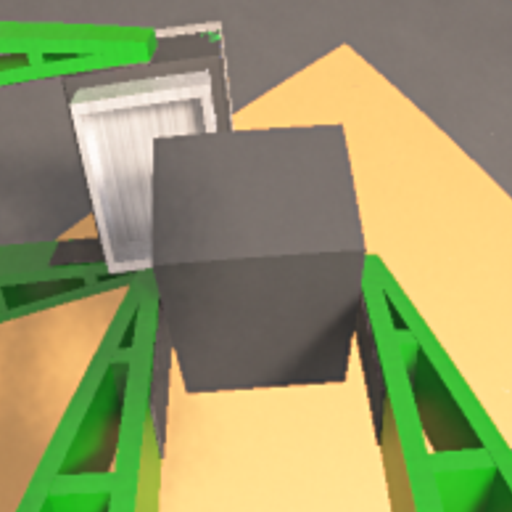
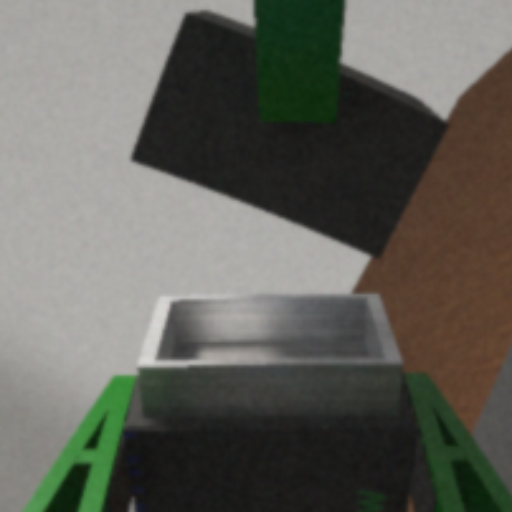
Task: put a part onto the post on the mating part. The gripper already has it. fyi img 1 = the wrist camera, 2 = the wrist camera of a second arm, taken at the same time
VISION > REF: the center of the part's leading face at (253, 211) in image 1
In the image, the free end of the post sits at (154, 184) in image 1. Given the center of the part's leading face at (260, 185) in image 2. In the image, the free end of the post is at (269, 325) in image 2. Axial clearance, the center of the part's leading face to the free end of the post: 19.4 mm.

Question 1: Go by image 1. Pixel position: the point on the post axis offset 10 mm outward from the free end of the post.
(151, 206)
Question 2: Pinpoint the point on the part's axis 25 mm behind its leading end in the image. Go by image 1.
(262, 326)
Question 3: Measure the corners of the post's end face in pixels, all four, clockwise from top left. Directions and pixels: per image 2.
(159, 296), (378, 294), (402, 364), (137, 366)
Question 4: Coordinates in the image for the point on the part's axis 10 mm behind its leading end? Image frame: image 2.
(281, 137)
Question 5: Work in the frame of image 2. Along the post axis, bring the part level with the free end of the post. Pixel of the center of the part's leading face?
(262, 282)
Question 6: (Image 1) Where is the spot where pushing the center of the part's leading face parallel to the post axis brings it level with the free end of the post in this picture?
(249, 167)
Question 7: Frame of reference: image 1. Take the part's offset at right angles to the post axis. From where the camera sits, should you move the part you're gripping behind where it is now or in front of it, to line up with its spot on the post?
Behind
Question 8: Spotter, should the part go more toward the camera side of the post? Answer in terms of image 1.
No
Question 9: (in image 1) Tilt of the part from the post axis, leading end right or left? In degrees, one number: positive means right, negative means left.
-3
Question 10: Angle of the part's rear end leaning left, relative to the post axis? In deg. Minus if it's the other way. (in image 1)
-3
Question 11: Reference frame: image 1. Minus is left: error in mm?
19.7 mm
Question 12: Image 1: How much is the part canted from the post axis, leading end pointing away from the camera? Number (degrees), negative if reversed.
-23
